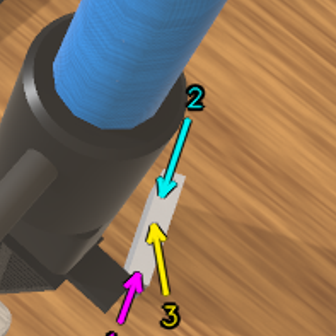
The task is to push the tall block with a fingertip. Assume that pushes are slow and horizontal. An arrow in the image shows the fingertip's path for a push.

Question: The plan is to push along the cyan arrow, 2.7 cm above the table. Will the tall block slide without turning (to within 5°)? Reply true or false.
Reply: true
